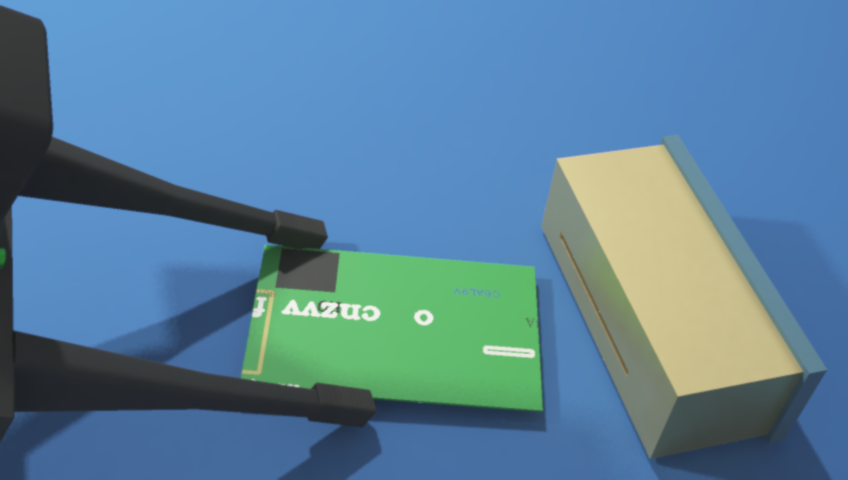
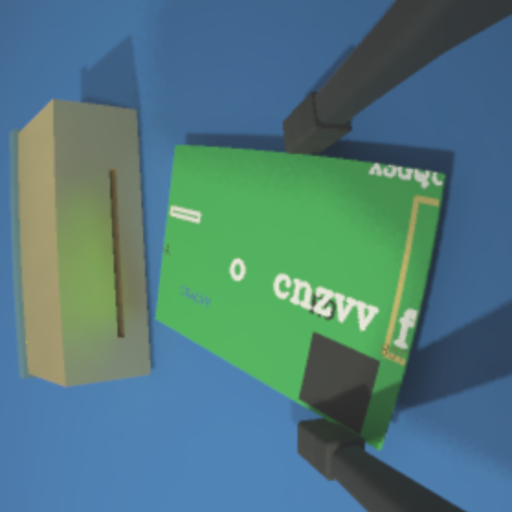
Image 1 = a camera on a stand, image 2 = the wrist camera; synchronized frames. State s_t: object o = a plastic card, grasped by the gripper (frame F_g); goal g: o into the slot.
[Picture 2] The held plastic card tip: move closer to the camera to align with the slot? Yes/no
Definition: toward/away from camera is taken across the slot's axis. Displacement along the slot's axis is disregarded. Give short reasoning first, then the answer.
Picture 2: leading end at (165, 233), slot at (116, 251)
Picture 1: leading end at (538, 335), slot at (591, 300)
Let g be the gap along the axis, d the offset away from picture 2's camera, and s the offset downward in picture 2
s ≈ -2.3 mm
In picture 2 it looks 15.7 mm out along the axis: 0.48 g + 0.88 d + 0.01 s = 15.7
In picture 1 it looks 17.5 mm out along the axis: 0.93 g + 0.26 d + 0.27 s = 17.5
Solving: g = 17.1 mm, d = 8.5 mm
Answer: yes

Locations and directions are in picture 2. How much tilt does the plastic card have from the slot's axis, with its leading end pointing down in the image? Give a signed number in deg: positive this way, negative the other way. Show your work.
Leading end at (165, 233)
50 mm back along its center line: (283, 272)
If it were straight, that would be at (287, 208)
The difference has a component of 62.6 px down in the image
At about 4.41 px/mm, that's 62.6 / 4.41 = 14.2 mm
Its tail end leans asin(14.2 / 50) = 16° that way, so its leading end points up in the image
Answer: -16

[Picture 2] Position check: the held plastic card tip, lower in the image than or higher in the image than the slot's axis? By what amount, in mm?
higher, 2.3 mm
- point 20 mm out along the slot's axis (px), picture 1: (529, 310)
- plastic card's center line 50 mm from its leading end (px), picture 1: (373, 322)
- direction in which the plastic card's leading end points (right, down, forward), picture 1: [1.00, 0.08, 0.04]
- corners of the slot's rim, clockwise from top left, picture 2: (109, 167), (116, 168), (124, 337), (117, 338)
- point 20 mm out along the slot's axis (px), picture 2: (149, 245)
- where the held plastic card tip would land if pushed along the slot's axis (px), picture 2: (137, 240)
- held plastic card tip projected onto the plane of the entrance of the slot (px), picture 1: (591, 326)

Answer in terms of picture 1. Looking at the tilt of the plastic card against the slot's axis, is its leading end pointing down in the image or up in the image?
down
